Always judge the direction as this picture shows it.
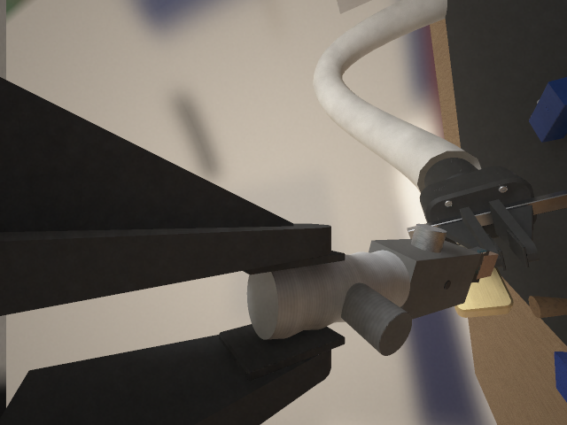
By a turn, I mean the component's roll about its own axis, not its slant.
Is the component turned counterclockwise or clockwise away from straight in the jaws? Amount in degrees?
clockwise, 15°
